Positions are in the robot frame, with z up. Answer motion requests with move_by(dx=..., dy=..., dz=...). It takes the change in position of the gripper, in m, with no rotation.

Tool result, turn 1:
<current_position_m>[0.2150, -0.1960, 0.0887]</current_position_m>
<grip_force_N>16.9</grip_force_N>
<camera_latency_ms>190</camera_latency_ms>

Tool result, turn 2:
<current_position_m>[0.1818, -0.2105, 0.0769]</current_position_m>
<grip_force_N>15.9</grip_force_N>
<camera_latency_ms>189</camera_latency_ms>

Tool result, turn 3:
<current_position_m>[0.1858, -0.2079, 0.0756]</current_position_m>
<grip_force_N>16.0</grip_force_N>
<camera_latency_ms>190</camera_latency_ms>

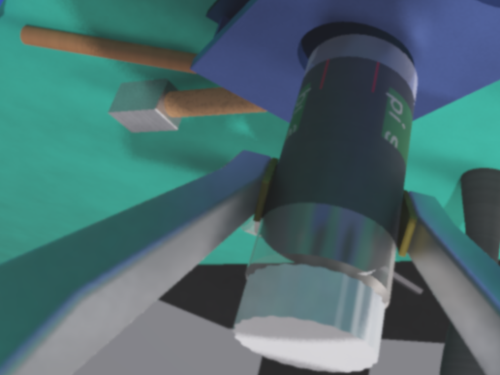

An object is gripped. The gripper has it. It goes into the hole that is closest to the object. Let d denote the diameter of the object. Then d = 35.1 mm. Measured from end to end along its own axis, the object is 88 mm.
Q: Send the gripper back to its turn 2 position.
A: move_by(dx=-0.0040, dy=-0.0026, dz=0.0013)

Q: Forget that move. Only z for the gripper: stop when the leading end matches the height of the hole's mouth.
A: move_by(dx=0.0000, dy=0.0000, dz=-0.0040)
